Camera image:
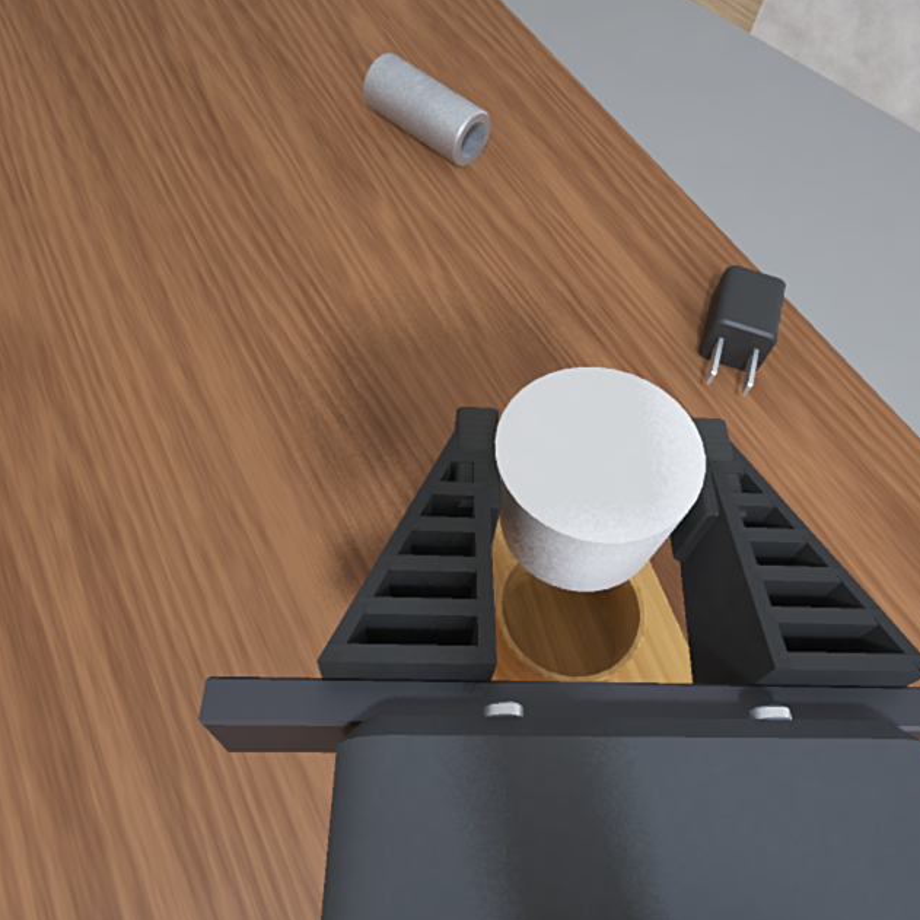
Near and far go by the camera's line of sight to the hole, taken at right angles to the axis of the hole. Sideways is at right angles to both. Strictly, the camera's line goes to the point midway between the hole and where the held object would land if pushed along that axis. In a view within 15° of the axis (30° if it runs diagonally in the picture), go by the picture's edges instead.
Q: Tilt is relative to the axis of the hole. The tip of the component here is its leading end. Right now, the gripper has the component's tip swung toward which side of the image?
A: Right
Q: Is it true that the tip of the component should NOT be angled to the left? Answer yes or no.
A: no
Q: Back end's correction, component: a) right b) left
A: a
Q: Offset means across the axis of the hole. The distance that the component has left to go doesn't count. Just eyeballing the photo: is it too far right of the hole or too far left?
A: It's too far left.
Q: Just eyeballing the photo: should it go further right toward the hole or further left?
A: It should go further right.
